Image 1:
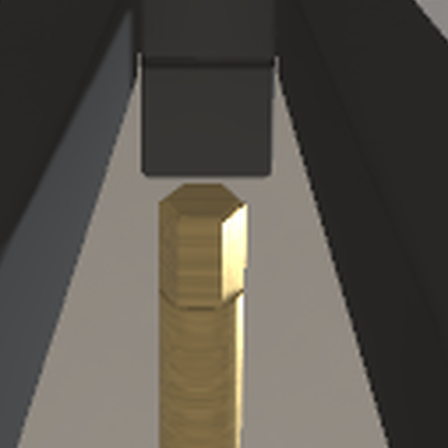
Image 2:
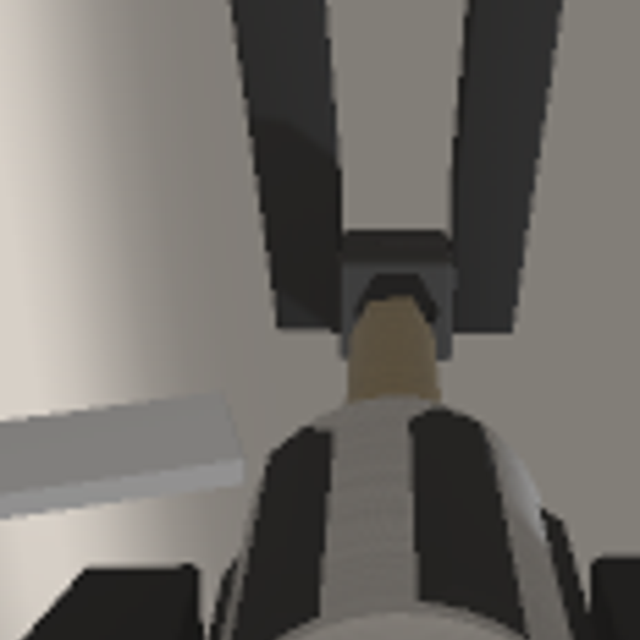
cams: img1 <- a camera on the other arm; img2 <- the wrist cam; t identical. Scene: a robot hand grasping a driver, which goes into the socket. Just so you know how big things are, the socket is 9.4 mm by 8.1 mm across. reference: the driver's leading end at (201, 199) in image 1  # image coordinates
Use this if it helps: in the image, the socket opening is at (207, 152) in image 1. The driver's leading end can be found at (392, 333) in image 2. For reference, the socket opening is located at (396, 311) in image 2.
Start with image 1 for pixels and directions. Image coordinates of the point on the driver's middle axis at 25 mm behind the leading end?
(199, 409)
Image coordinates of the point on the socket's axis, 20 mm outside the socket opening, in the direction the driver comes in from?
(205, 327)
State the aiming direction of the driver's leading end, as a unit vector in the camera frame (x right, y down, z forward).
[0.03, -0.94, -0.35]
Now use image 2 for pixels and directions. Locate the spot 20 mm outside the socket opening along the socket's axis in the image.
(397, 347)
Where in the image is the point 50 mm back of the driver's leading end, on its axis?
(394, 444)
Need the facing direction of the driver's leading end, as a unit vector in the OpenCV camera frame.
[-0.06, -0.28, 0.96]
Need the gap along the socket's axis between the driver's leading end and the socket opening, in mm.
5.9 mm
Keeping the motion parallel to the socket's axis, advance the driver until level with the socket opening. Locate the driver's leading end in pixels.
(392, 323)
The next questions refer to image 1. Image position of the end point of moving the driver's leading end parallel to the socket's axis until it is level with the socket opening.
(202, 145)
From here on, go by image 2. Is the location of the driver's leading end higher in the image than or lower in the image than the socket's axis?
Lower
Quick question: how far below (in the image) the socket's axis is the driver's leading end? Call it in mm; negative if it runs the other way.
1.3
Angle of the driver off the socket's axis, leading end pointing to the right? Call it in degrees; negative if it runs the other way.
0
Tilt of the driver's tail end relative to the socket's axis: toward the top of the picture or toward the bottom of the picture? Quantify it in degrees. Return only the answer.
0 deg
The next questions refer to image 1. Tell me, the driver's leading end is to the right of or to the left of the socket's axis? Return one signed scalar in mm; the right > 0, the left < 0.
-0.4
